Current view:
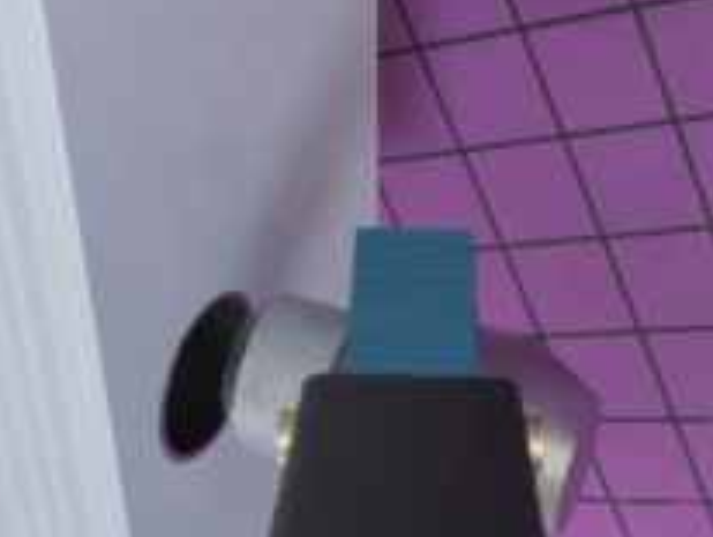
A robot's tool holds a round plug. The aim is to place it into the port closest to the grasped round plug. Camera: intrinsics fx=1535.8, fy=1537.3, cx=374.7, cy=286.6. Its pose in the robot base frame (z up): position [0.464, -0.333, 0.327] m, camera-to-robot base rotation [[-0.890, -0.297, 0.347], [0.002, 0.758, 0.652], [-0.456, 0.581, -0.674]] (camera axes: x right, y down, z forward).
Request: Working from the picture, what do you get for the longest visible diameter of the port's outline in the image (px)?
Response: 164

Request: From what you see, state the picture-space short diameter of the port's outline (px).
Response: 69

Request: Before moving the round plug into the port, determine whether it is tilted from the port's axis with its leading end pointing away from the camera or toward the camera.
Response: Toward

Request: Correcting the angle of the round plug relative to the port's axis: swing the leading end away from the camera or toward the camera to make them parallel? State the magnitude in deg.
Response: 3 degrees away

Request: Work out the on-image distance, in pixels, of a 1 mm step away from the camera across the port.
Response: 4.0

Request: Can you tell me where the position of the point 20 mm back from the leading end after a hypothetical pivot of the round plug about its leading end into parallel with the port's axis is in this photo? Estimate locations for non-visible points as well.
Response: (417, 424)

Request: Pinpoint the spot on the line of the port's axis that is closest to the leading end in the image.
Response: (233, 386)

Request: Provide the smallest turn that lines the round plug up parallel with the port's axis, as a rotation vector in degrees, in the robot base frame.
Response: [0, 4, 0]

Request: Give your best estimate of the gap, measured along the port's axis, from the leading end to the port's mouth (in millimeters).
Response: 3.0

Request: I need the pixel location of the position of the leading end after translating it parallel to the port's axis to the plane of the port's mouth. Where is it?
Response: (224, 354)

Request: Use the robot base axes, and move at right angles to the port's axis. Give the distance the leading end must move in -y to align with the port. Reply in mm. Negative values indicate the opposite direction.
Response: -0.7

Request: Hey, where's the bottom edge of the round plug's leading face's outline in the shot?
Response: (231, 416)

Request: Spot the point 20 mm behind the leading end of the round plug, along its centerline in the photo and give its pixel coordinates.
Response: (422, 417)

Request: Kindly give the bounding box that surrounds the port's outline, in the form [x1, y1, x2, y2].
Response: [163, 299, 251, 454]

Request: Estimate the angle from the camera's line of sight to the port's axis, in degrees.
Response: 65

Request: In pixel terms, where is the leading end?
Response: (248, 363)

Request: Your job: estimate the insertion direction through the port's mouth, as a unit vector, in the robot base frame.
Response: [1.00, 0.00, 0.00]

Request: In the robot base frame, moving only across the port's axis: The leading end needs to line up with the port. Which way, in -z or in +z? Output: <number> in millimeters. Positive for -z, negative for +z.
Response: -3.2

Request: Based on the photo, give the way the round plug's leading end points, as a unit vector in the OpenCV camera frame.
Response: [-0.92, -0.27, 0.30]
